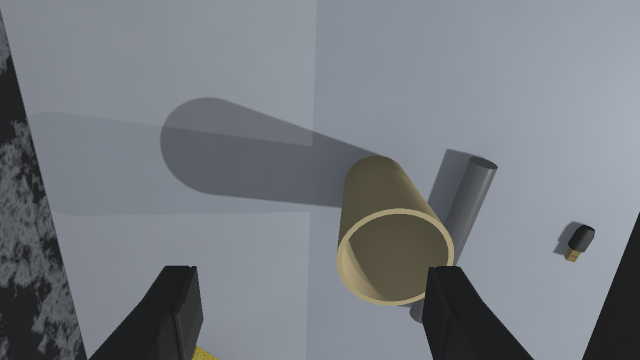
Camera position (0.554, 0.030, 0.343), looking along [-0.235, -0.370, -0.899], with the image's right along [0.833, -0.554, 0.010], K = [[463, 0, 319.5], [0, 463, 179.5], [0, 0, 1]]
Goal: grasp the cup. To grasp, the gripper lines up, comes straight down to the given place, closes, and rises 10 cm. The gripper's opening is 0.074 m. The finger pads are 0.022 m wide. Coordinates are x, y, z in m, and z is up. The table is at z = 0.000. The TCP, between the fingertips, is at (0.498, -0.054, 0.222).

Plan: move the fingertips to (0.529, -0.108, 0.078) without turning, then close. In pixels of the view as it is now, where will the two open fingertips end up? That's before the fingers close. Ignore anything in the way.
(344, 178) and (460, 179)

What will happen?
It slips out as the fingers close.
